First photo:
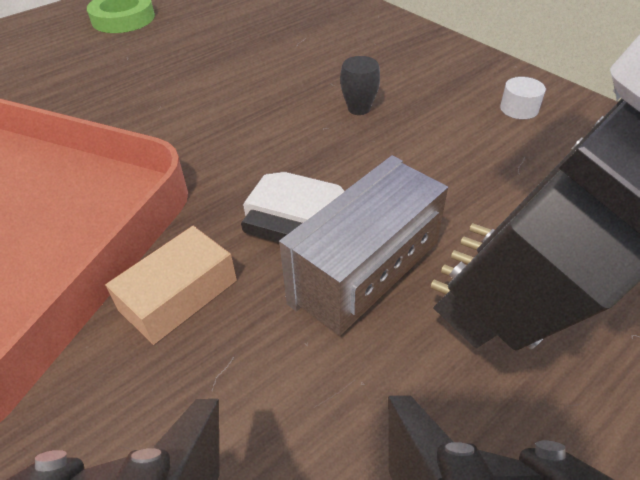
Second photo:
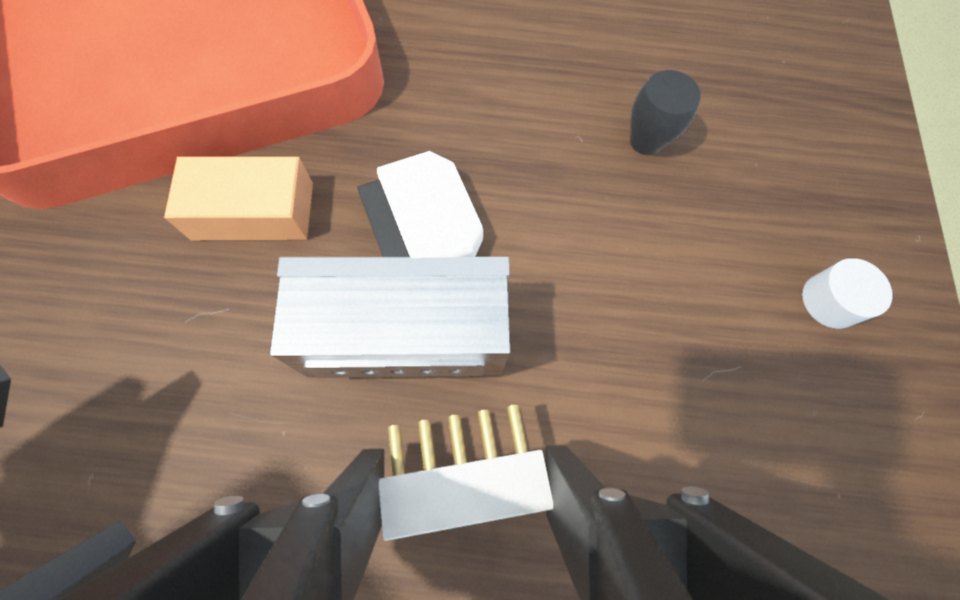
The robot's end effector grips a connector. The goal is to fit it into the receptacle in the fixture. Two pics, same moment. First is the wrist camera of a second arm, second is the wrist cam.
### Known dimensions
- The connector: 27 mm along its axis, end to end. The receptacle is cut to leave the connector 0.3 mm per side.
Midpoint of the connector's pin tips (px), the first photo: (452, 254)
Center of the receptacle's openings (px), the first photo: (398, 262)
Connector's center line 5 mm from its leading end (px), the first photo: (466, 259)
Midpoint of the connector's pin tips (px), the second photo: (454, 416)
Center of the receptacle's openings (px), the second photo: (398, 371)
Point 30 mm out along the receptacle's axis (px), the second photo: (393, 488)
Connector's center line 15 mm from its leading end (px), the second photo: (462, 474)
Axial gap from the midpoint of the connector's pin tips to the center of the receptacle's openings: 12.3 mm
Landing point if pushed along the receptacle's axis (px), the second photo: (454, 370)
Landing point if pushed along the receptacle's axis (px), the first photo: (424, 237)
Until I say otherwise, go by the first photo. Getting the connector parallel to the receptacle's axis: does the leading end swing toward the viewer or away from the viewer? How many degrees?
2 degrees away
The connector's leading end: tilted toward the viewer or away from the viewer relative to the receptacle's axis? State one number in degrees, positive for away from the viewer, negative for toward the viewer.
-2
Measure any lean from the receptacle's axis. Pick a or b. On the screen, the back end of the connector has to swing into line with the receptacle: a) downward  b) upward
a
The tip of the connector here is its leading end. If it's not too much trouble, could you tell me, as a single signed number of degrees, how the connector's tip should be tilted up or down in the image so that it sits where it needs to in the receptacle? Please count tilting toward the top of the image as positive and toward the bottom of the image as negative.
+9°
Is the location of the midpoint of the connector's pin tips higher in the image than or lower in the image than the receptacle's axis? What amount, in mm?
12.4 mm higher
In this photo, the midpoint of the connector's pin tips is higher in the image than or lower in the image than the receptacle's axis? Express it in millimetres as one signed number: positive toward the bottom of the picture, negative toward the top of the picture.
-12.4
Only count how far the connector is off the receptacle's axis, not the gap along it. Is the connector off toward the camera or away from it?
away
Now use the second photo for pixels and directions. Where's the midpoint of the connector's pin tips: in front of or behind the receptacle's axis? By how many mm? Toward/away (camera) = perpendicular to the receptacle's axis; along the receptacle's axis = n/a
1.7 mm in front
